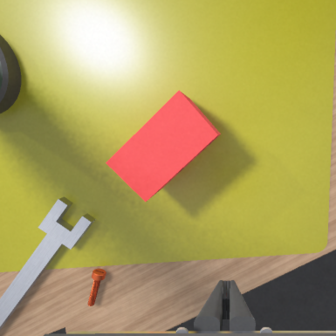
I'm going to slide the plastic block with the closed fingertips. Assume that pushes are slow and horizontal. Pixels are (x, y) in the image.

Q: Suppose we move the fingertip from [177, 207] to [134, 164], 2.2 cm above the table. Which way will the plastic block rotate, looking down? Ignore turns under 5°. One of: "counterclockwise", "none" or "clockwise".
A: clockwise
